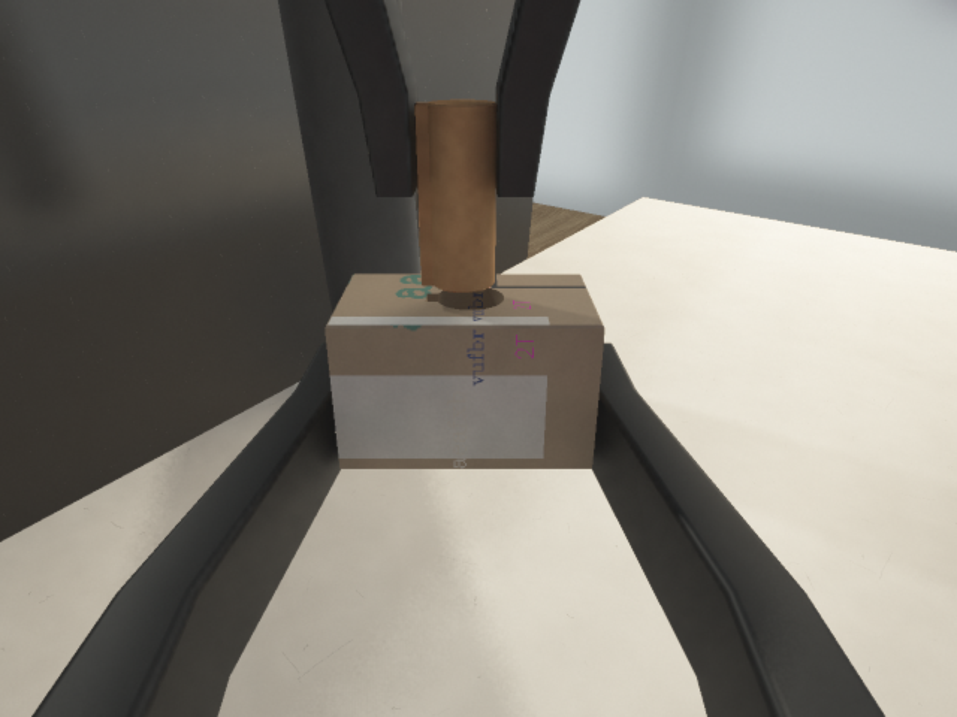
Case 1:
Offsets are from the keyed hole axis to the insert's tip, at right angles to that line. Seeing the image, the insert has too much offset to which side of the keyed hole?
The left

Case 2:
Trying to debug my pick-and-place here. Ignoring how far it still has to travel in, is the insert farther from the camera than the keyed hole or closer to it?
Closer

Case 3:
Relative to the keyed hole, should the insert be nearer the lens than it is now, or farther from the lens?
Farther

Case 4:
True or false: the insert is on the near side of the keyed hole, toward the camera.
True

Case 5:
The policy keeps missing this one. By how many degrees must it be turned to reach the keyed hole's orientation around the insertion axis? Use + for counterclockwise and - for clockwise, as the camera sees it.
-7°
